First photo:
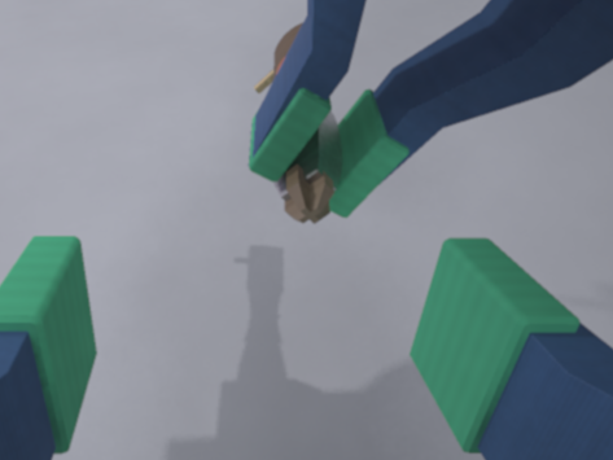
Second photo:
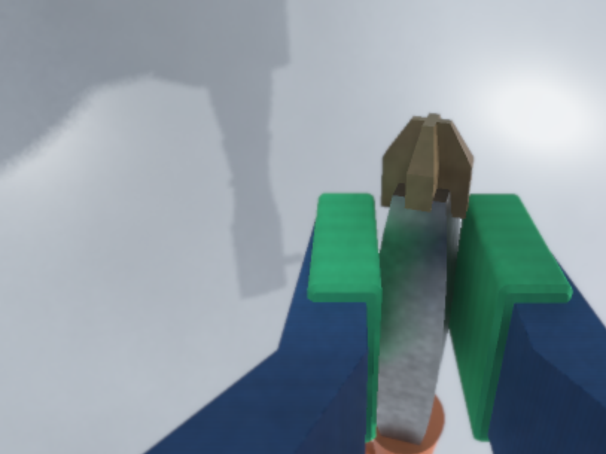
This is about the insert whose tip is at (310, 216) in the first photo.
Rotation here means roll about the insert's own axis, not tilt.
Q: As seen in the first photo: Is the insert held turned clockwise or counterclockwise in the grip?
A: clockwise
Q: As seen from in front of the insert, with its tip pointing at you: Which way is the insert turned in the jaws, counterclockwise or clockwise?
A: clockwise
